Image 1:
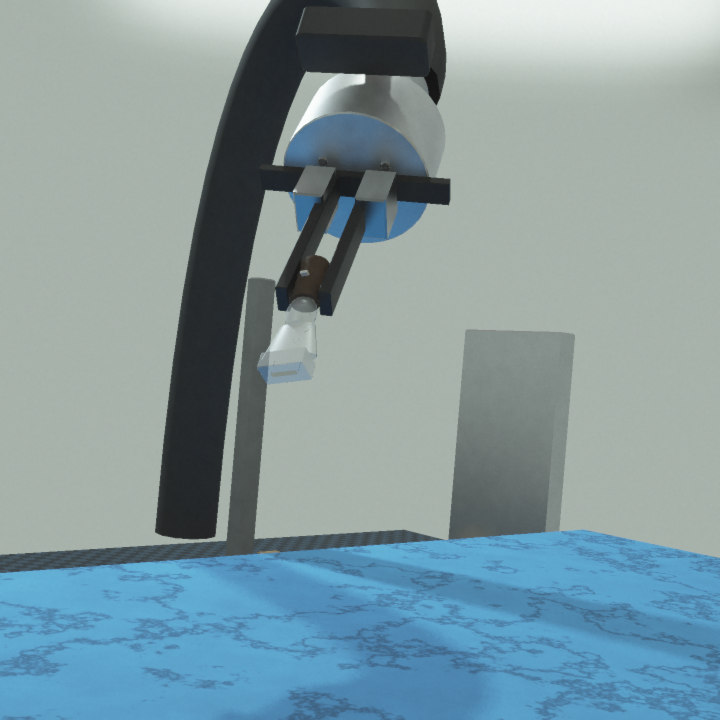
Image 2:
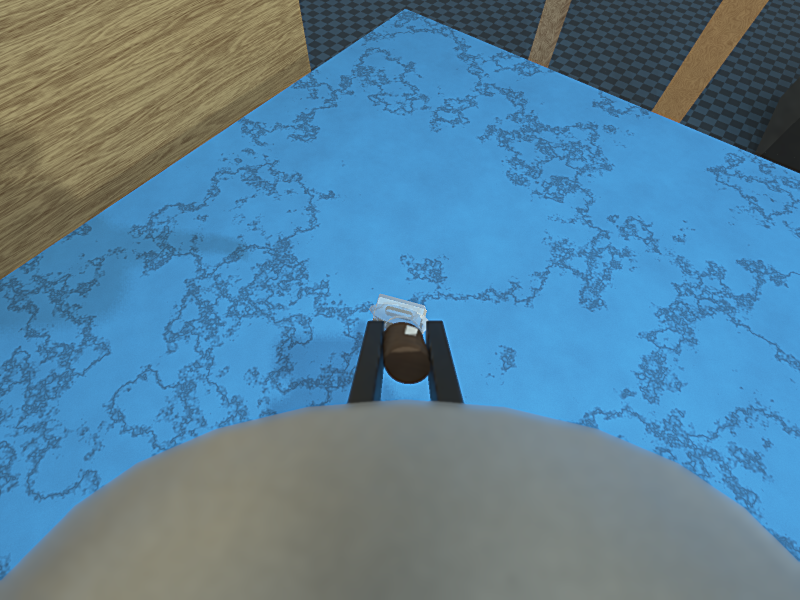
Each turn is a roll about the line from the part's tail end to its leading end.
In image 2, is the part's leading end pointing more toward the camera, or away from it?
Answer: Away
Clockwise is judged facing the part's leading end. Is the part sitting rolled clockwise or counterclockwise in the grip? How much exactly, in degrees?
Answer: 16° counterclockwise
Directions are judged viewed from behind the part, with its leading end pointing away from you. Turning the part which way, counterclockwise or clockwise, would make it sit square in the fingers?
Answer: Counterclockwise
